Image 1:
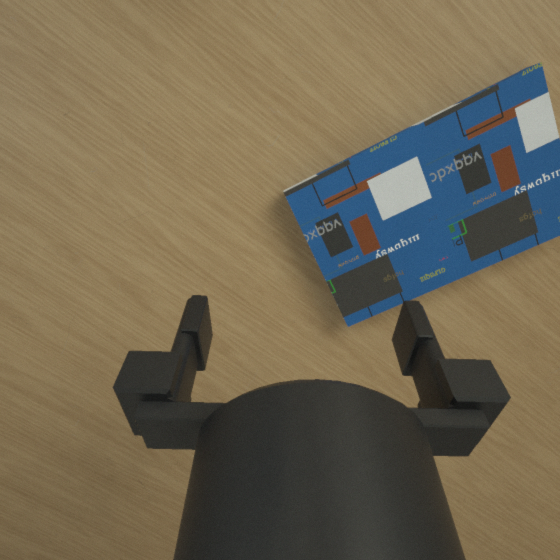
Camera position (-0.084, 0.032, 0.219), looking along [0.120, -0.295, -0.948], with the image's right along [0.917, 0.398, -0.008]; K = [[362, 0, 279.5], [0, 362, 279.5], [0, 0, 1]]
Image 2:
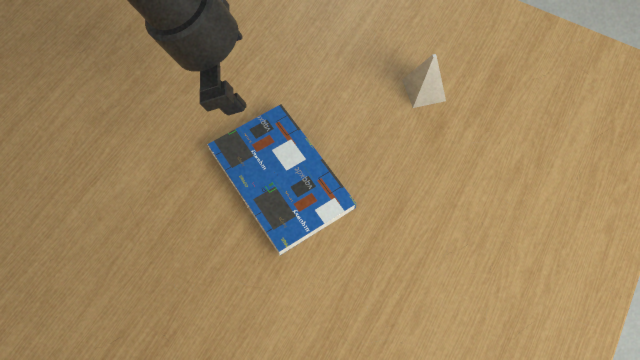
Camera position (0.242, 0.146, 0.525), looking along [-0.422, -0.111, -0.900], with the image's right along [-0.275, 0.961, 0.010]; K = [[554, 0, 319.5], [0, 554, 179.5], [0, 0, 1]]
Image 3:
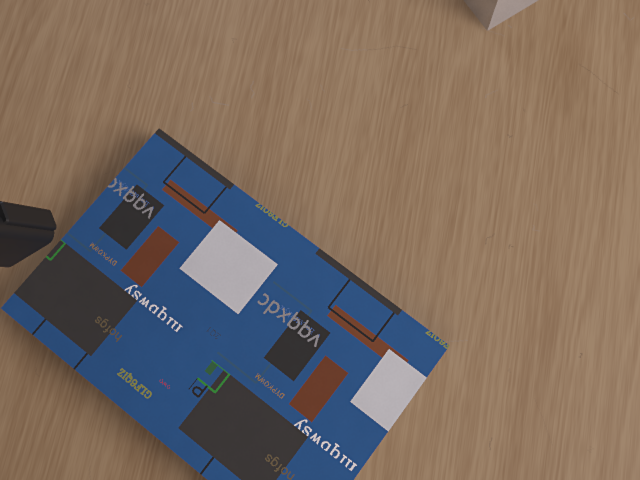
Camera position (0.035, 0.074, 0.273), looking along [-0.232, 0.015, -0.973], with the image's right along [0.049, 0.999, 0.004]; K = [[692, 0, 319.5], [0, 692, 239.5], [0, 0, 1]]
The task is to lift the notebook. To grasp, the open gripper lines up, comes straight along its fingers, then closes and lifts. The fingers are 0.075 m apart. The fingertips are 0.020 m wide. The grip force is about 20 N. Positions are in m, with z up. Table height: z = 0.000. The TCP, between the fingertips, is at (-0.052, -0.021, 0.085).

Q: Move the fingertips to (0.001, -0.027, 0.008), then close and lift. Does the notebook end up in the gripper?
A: No.

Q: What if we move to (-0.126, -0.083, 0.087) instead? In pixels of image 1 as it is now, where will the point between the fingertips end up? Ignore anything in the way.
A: (83, 379)

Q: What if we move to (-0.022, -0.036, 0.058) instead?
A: (342, 342)

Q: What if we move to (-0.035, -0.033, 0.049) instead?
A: (318, 320)

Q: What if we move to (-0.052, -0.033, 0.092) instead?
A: (291, 351)
